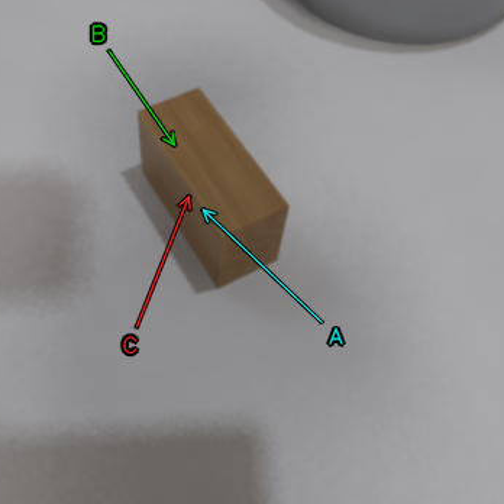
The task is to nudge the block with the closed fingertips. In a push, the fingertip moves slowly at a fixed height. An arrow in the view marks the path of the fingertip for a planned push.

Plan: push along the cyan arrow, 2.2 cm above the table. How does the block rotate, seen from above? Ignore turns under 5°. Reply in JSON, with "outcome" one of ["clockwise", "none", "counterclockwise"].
{"outcome": "clockwise"}
